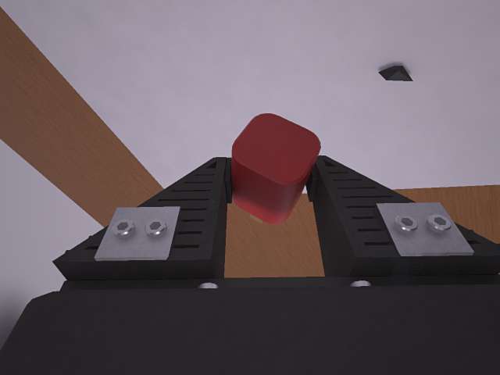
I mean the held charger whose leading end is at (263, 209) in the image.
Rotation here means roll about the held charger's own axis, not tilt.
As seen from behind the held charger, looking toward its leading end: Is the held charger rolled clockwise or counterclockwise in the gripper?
Clockwise
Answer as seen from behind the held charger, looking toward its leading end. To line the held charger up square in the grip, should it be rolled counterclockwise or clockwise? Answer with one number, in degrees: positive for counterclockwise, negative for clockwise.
31
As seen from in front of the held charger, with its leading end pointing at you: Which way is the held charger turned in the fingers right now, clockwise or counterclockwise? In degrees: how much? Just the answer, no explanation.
Counterclockwise, 31°
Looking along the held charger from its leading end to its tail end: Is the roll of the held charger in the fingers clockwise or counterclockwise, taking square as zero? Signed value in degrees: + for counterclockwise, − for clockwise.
31
